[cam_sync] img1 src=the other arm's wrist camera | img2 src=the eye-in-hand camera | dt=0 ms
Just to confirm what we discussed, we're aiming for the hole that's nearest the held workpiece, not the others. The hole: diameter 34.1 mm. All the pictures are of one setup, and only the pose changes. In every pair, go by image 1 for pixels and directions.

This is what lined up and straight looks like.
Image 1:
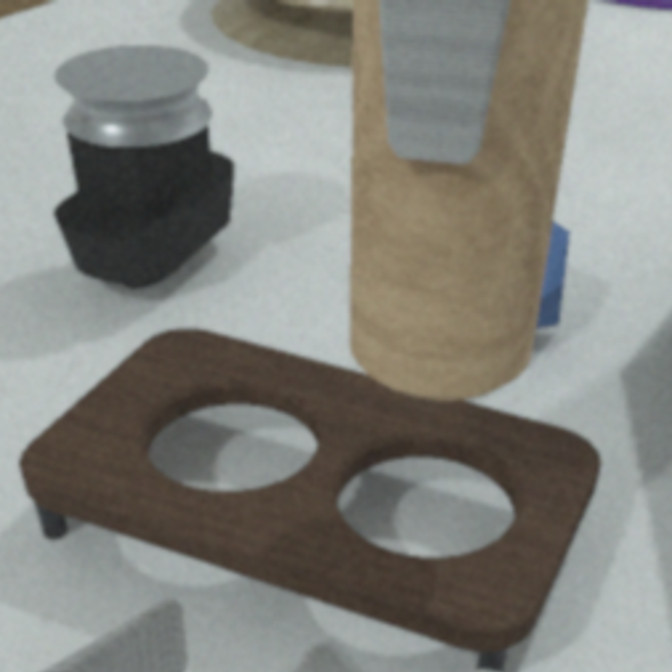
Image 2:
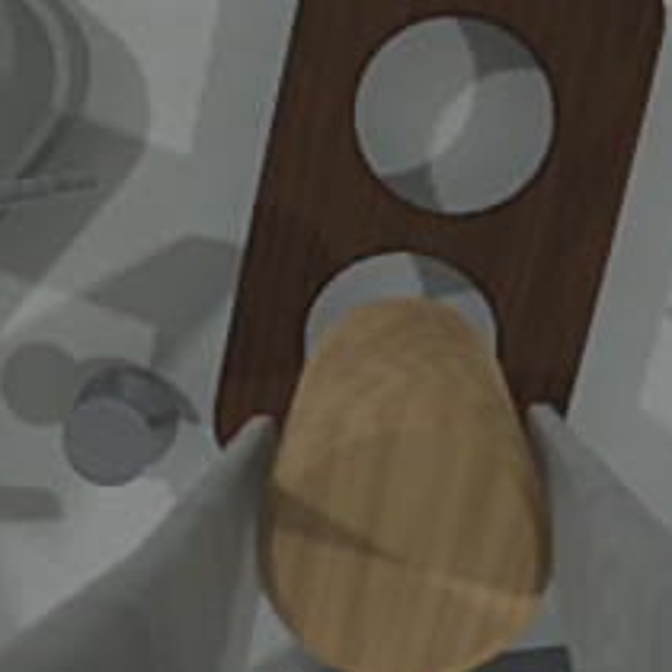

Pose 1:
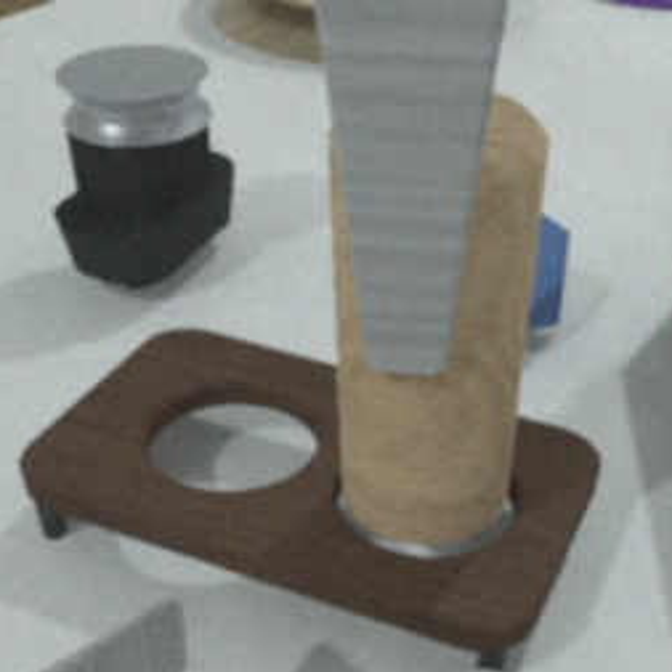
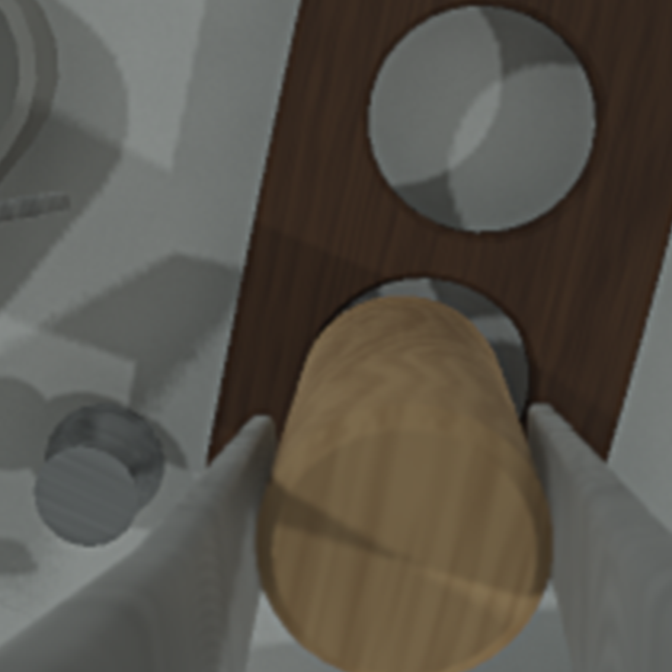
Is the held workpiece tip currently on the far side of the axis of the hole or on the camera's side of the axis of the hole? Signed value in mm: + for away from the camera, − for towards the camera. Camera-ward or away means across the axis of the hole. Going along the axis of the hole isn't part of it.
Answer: -3.1

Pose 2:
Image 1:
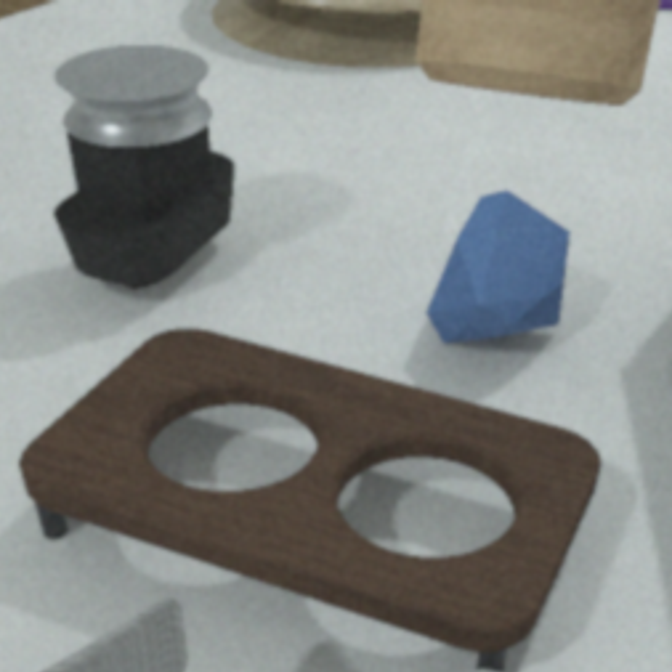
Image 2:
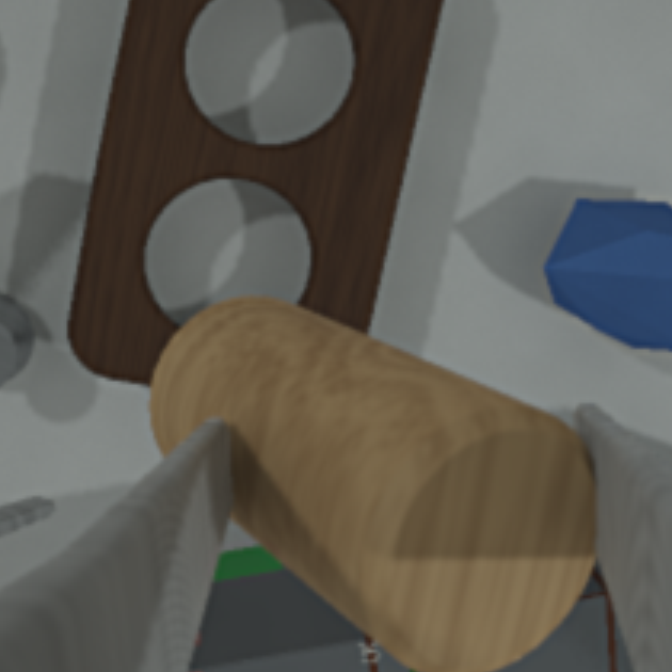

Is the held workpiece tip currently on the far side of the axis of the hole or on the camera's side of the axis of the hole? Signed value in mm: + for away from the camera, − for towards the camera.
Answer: -1.9

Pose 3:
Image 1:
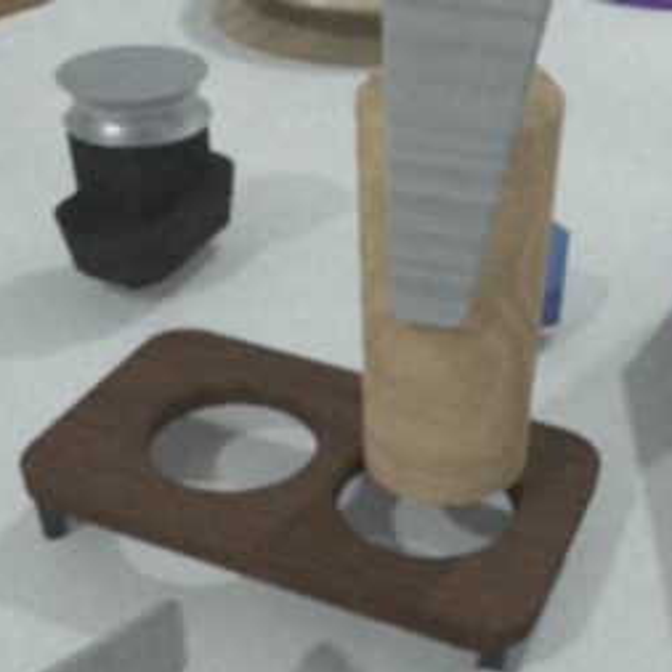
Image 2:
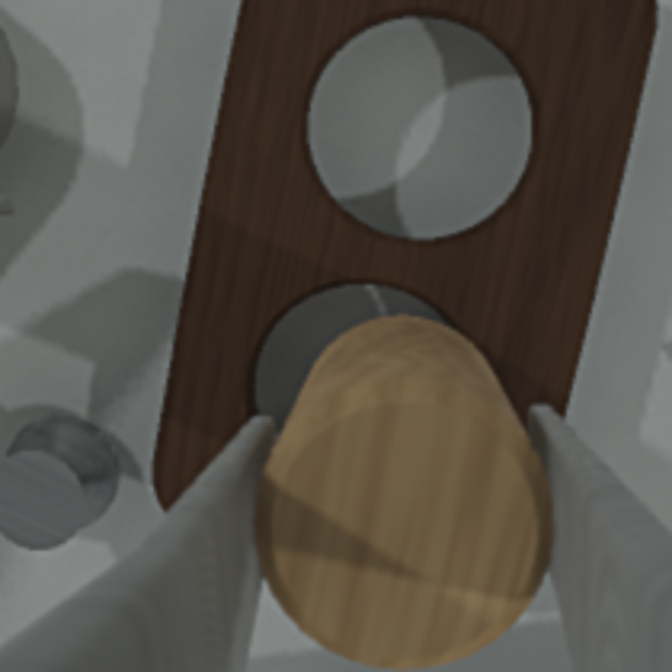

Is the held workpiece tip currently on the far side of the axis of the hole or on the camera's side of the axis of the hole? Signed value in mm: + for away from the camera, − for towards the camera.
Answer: 5.7

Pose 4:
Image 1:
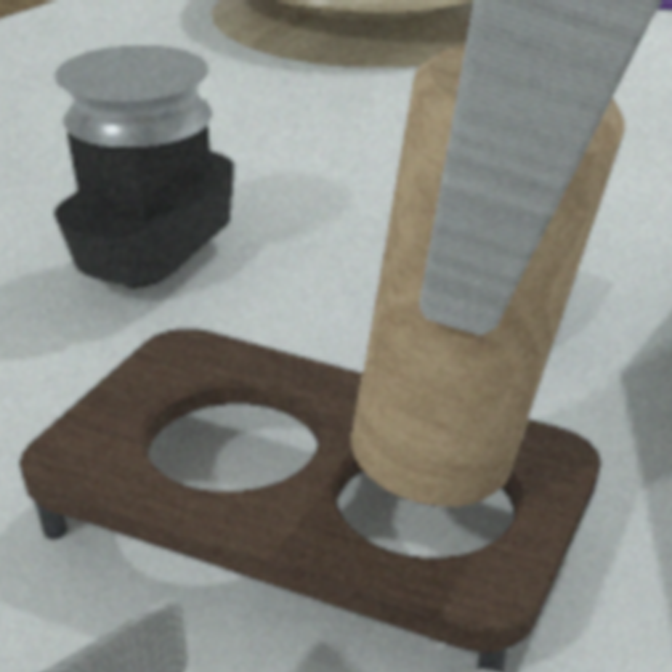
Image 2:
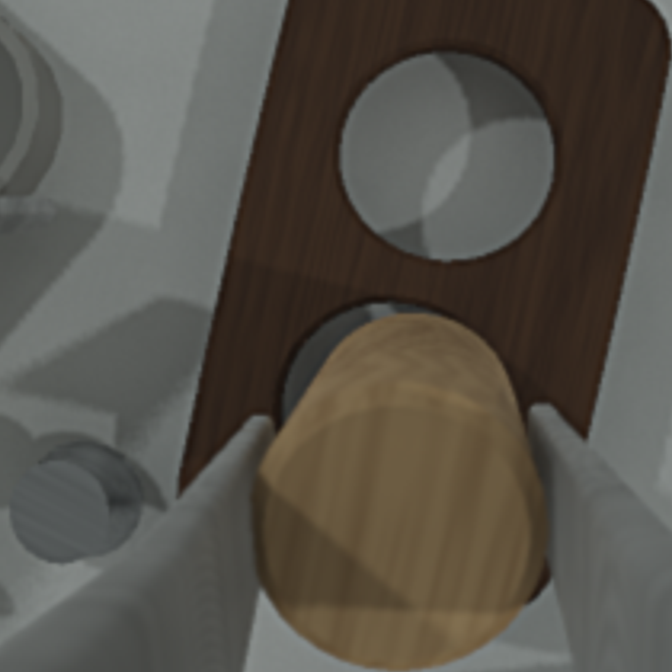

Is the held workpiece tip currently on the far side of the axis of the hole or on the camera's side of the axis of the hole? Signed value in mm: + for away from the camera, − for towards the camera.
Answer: 3.8
